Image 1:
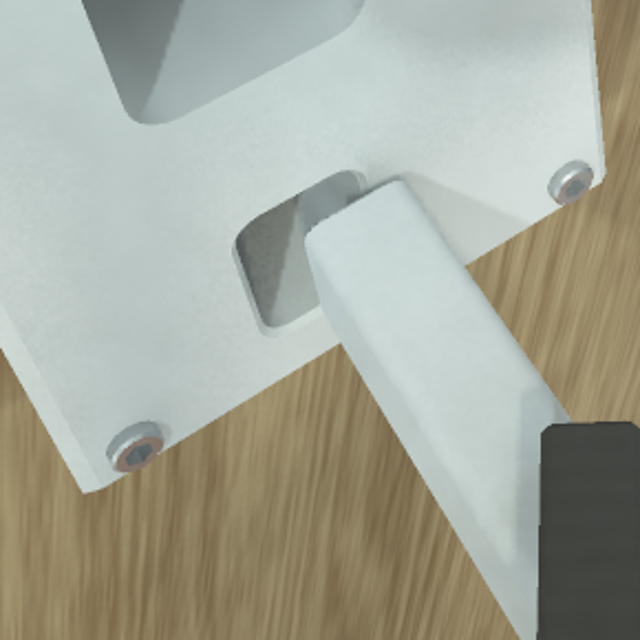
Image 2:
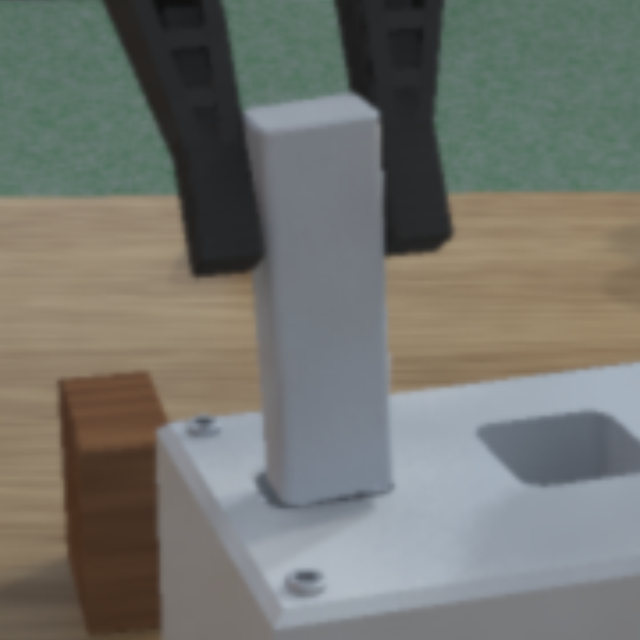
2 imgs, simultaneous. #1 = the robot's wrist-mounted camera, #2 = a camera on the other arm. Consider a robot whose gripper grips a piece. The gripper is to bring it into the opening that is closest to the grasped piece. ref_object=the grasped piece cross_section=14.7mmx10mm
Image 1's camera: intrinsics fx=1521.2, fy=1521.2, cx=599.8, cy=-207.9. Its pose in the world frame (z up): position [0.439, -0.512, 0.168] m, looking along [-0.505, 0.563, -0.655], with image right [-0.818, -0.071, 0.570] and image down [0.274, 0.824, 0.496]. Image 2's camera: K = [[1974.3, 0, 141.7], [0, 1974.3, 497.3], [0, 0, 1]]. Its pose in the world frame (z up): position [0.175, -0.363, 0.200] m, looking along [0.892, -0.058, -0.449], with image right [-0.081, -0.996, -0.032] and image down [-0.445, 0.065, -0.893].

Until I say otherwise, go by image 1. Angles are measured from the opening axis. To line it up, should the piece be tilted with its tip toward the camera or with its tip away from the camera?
Tilt it 3° with its tip away from the camera.
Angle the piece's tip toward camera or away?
away
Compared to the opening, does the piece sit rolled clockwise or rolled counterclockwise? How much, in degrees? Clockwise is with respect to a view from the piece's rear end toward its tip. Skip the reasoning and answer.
0°
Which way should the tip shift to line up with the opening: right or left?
left
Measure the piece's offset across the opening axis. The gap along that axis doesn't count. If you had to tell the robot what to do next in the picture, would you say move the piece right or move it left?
I'd say move it left.
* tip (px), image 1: [362, 246]
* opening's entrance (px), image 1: [312, 255]
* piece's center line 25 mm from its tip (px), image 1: [512, 477]
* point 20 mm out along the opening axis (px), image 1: [424, 429]
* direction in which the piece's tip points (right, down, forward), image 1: [-0.57, -0.54, 0.62]
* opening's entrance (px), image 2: [320, 480]
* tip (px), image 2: [329, 482]
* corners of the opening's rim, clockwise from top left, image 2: [248, 470], [365, 454], [395, 491], [273, 508]
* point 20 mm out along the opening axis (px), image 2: [322, 337]
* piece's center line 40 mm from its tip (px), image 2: [312, 181]
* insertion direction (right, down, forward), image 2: [0.03, 0.89, 0.45]
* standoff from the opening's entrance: 1.7 mm
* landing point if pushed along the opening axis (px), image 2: [329, 494]
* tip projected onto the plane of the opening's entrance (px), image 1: [353, 233]
